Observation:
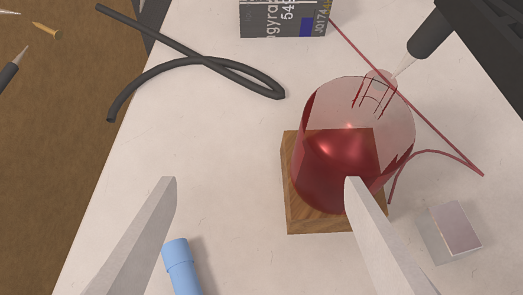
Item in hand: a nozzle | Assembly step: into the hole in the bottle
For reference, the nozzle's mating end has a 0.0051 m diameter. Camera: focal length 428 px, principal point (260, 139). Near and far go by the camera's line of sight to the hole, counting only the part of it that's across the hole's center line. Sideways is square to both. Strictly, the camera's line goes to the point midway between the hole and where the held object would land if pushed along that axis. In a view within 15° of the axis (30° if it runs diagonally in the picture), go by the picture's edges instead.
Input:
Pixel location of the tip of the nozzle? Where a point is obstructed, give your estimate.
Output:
(392, 78)

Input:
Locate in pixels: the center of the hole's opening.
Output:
(380, 83)

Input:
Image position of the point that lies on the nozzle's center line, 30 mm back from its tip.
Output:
(432, 32)

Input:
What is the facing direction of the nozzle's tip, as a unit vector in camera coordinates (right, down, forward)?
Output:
[-0.13, 0.34, 0.93]

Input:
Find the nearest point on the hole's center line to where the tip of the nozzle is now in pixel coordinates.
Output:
(387, 70)

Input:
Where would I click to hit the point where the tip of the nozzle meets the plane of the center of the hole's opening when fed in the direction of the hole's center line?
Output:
(385, 90)

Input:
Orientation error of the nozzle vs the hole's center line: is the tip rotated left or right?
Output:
Left

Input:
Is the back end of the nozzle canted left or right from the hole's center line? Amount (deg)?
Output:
Right, 8°

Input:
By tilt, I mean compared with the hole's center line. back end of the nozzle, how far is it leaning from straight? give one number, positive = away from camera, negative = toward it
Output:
-2°

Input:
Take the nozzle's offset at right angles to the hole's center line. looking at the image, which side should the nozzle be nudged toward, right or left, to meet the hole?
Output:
left

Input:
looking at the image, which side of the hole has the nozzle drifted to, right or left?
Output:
right

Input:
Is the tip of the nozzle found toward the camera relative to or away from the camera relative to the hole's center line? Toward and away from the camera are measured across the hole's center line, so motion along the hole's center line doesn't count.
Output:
Toward

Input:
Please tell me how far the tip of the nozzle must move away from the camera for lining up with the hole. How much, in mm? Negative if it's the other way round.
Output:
2
